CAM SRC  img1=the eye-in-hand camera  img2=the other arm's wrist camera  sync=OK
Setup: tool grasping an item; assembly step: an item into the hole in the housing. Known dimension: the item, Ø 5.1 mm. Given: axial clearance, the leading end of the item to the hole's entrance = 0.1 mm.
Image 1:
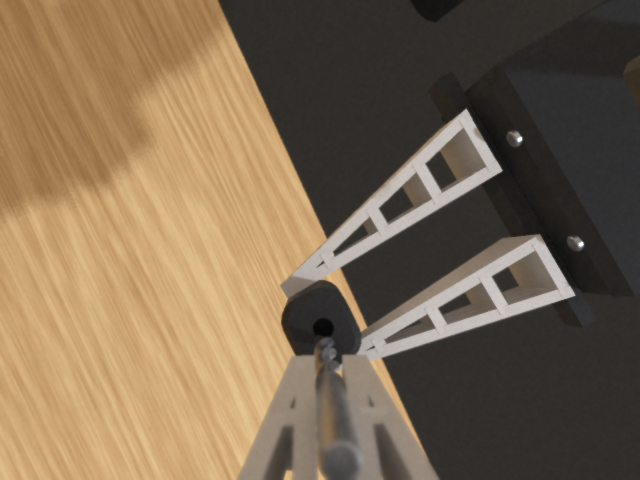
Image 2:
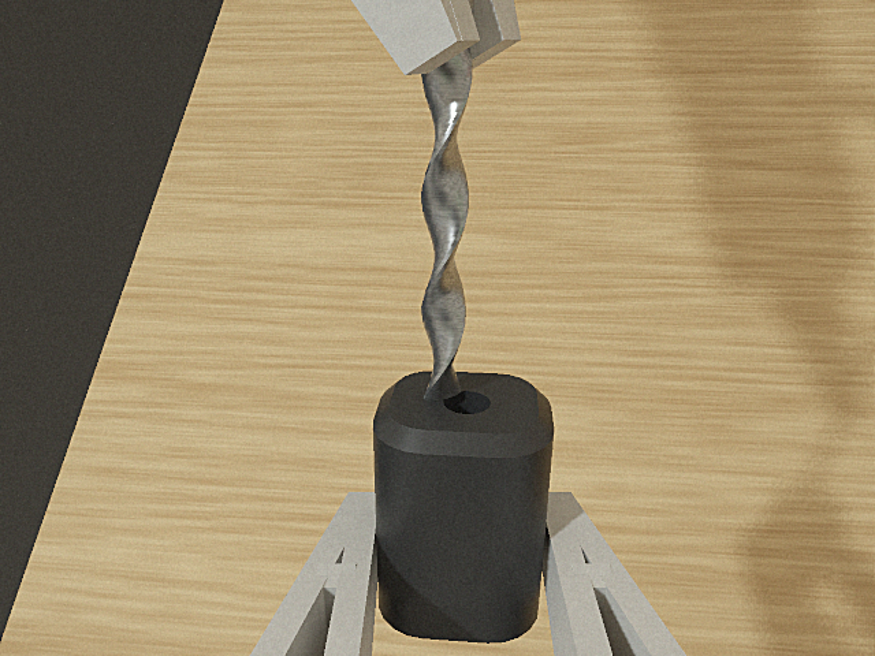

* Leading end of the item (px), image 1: (323, 341)
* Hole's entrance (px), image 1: (323, 328)
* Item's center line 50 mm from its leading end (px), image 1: (331, 400)
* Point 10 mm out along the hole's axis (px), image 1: (324, 335)
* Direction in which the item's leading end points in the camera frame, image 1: [-0.02, -0.01, 1.00]
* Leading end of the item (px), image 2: (442, 394)
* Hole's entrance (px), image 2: (466, 402)
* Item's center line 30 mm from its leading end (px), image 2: (445, 134)
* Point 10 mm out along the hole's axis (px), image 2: (469, 323)
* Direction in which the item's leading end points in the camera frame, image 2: [-0.01, 0.92, 0.40]
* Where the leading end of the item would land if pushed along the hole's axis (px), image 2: (442, 395)
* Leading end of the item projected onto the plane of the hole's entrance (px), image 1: (323, 341)
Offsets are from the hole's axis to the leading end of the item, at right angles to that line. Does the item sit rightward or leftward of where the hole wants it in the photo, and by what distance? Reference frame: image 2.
Leftward, 3 mm
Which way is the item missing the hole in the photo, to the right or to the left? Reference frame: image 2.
It's missing it to the left.
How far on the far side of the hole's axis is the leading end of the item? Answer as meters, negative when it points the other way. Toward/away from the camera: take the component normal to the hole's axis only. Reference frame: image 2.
0.002
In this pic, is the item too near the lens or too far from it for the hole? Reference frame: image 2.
Too far
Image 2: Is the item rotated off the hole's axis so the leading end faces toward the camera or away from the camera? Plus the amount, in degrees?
0 degrees
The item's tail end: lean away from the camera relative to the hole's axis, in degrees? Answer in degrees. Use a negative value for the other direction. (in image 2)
0
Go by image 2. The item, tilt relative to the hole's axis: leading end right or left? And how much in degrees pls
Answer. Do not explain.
0 degrees
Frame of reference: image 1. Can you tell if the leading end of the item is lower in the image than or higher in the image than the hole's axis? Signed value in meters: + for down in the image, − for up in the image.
0.003
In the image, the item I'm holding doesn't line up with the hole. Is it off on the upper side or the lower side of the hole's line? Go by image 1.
lower
